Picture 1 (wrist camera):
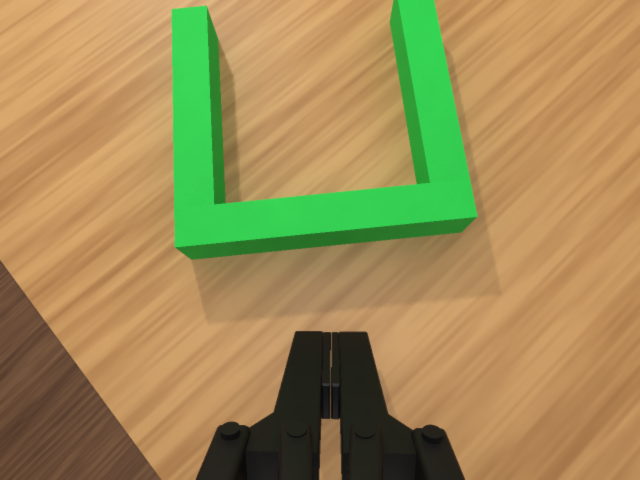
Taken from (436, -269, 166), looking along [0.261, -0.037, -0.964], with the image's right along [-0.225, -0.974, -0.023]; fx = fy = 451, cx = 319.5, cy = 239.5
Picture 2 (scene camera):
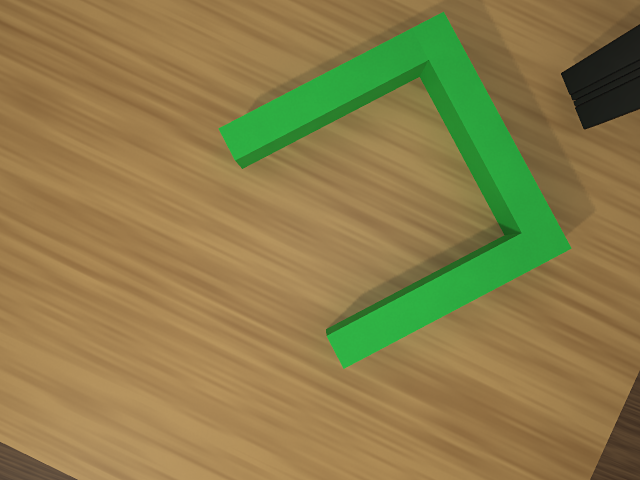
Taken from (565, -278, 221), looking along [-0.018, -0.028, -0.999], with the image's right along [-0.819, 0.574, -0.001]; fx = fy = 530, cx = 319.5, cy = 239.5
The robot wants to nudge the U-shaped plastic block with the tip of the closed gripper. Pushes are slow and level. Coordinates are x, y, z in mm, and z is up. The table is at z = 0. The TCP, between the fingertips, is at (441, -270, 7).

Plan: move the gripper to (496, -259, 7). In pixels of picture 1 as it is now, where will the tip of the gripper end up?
(268, 208)

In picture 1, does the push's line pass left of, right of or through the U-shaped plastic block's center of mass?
Left of it

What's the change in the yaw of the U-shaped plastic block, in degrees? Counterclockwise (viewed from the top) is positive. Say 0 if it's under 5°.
-12
